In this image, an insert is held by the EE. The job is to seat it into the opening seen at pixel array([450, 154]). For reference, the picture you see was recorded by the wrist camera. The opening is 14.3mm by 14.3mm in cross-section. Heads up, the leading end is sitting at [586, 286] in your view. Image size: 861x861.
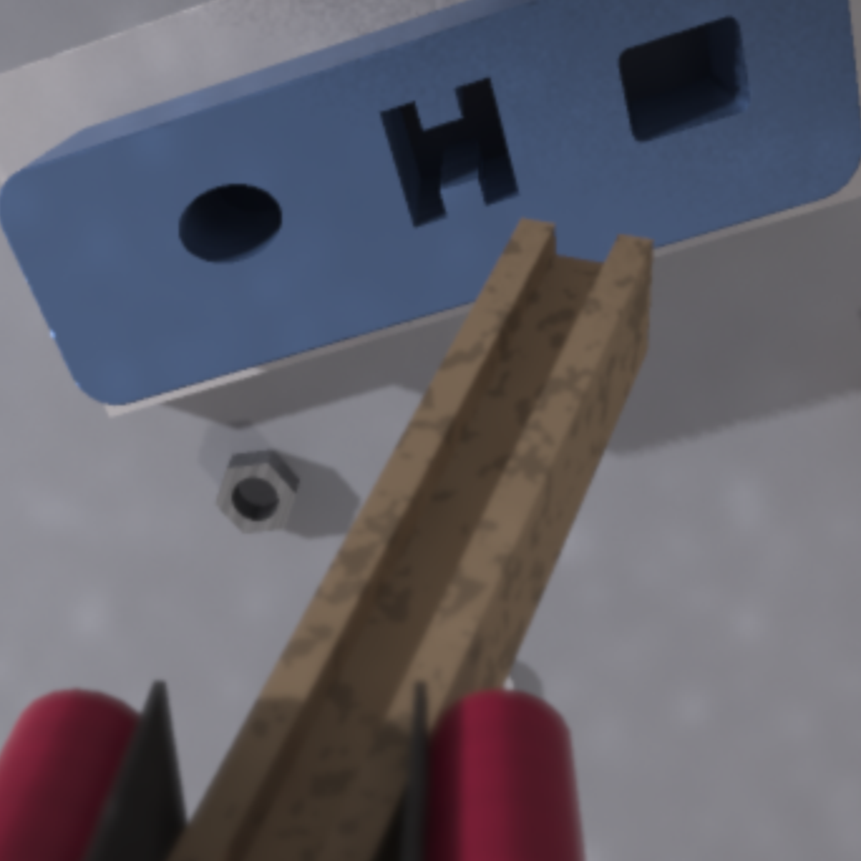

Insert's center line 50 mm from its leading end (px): [396, 678]
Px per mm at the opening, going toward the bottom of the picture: 8.6
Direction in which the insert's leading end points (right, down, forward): [0.35, -0.80, 0.50]
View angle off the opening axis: 10°
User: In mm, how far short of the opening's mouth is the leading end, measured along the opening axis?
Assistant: Hard to tell when looking along the axis: about 33 to 51 mm. A look from the side would settle it.
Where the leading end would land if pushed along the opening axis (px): [559, 192]
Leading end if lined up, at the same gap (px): [445, 239]
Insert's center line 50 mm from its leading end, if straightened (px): [644, 490]
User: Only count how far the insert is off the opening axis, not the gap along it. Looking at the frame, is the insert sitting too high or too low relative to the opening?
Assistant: Too low
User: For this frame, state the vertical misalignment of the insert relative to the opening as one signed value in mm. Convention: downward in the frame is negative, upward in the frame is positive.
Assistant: -4.5 mm
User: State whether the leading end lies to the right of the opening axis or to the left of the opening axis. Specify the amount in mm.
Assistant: Right, 13.9 mm
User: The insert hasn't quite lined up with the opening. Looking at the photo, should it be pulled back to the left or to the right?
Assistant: It should be pulled back to the left.
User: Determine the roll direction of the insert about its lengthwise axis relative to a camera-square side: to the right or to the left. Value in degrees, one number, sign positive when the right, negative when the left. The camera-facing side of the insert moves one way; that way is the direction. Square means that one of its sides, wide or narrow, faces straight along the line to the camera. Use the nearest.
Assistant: -21
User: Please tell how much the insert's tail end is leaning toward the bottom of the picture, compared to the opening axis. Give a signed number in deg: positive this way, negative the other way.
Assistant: 23
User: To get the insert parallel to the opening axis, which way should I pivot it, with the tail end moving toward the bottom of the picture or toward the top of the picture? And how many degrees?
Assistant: Up, 23°
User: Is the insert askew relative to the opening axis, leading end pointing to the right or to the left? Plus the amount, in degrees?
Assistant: Right, 20°
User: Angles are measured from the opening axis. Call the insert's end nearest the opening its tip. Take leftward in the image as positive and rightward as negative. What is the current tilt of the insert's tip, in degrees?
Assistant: -20°
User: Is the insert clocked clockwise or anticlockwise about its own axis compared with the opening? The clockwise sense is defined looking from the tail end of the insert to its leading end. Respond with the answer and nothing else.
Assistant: Clockwise
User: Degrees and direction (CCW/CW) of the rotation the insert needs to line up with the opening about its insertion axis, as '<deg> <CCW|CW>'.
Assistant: 16 CCW
